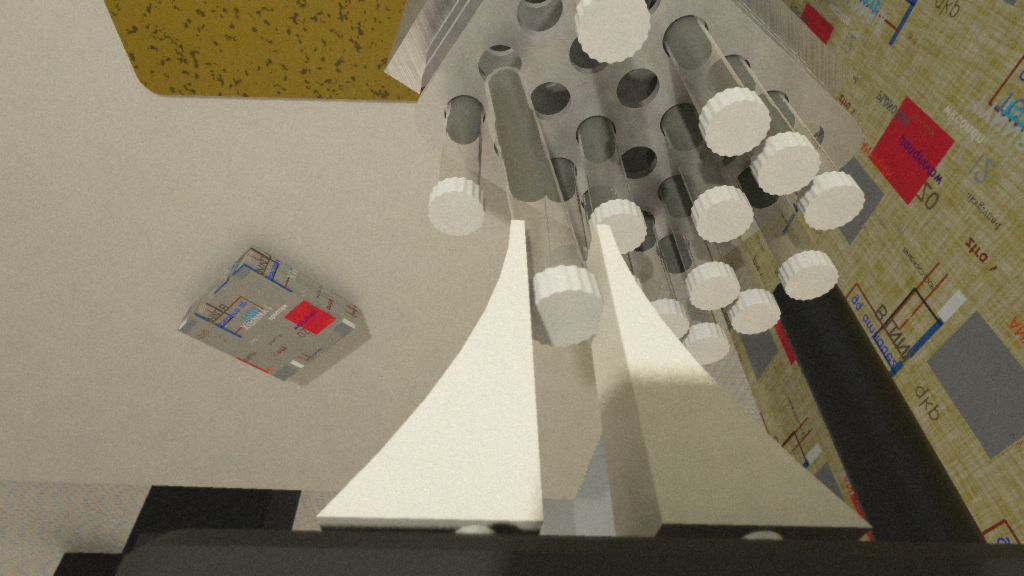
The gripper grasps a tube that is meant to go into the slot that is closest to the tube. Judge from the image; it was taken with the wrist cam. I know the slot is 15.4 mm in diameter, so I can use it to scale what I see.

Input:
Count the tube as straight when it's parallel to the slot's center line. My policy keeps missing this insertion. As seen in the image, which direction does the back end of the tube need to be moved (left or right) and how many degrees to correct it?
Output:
Left, 6 degrees
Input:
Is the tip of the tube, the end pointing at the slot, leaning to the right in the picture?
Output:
No
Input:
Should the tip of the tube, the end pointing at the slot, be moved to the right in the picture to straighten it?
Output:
Yes
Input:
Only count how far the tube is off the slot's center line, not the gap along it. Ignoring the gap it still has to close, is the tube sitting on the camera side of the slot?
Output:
No
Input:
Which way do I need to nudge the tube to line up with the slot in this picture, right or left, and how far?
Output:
Left, 1.5 mm
